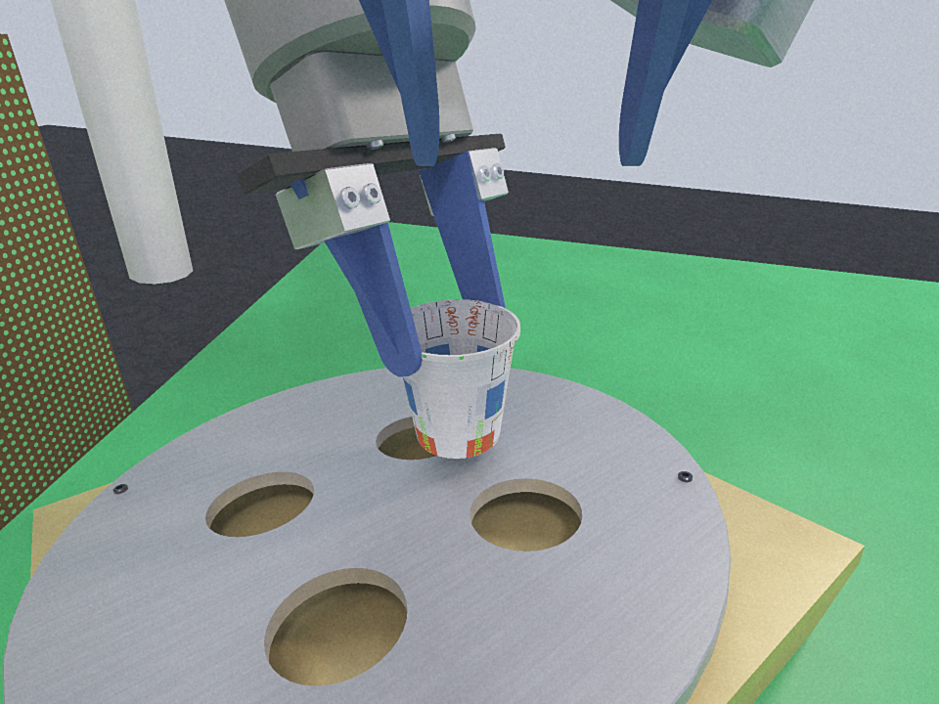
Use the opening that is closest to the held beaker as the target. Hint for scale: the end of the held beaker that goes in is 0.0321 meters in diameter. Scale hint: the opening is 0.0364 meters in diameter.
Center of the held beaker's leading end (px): [458, 431]
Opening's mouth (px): [419, 435]
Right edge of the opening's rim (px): [462, 430]
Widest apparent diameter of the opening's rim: 87 px
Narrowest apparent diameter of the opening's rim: 44 px
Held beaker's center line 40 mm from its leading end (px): [454, 339]
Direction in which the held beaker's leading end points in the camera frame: [0.02, 0.88, 0.47]
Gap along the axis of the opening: 8.8 mm
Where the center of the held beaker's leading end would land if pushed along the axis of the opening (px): [460, 451]
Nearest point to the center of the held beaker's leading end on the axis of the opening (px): [417, 417]

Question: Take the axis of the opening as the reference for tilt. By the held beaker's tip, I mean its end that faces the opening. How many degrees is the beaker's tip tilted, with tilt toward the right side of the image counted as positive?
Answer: -2°

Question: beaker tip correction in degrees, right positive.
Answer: 2

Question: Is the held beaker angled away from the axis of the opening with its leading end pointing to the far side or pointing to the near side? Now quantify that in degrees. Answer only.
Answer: Far side, 7 degrees

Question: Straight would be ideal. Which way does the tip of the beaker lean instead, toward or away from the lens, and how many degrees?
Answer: Away from the lens, 7°

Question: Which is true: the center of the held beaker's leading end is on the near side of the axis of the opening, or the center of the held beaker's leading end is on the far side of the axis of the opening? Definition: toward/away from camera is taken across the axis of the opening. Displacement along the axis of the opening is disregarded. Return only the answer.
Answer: Near side

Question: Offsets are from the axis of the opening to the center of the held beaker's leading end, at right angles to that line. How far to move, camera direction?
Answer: 15.7 mm away from the camera.
